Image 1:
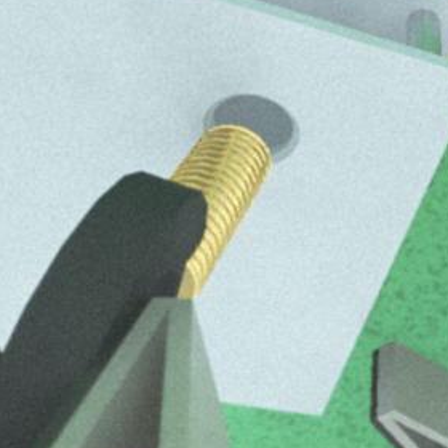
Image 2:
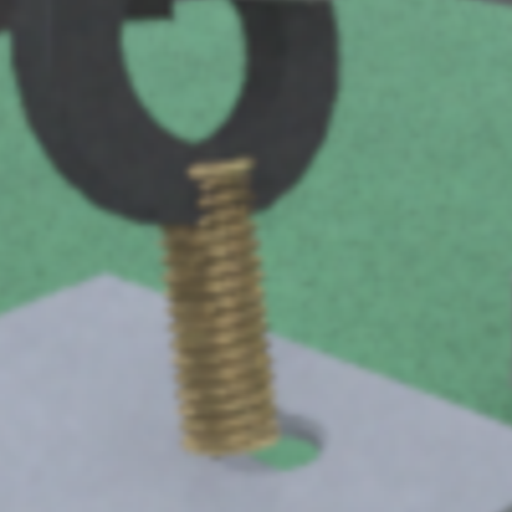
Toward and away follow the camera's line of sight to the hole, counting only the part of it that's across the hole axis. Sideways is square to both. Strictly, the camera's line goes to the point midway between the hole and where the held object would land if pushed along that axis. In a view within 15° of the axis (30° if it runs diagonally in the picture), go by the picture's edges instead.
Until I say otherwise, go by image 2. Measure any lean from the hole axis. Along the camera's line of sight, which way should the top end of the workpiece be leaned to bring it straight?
Toward the camera
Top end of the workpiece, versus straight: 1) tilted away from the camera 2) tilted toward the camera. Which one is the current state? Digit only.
1
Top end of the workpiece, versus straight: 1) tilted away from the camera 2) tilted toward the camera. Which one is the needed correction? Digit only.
2
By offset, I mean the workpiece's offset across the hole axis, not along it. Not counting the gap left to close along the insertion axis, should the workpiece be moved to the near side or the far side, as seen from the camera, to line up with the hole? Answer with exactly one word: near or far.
far
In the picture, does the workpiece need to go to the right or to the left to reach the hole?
It needs to go to the right.
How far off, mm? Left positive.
3.7 mm
